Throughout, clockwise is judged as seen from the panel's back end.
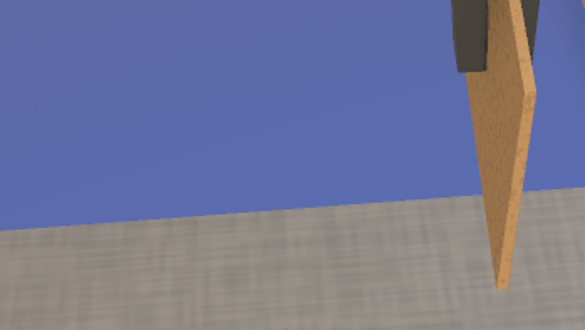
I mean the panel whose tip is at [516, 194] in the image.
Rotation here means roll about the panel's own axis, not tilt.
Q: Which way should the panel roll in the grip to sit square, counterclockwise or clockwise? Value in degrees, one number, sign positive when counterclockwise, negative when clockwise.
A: -4

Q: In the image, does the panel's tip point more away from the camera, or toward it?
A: toward
